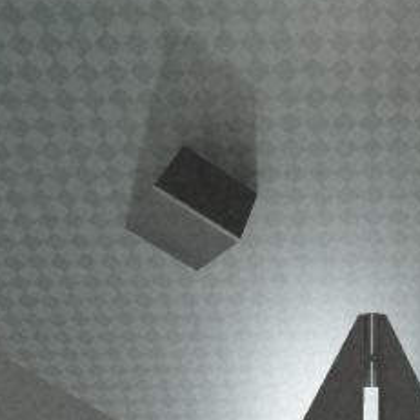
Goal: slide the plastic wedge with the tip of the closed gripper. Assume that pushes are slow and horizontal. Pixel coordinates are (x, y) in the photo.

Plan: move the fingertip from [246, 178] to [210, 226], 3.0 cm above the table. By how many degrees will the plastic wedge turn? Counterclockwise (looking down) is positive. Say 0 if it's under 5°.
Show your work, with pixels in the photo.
In the photo, it goes mostly down.
The center of mass is at [191, 213]. Projected to the push's height, it's at [183, 228].
The push's line passes right of the center of mass.
Pushing down, right of the center of mass, turns it clockwise.
Answer: -14
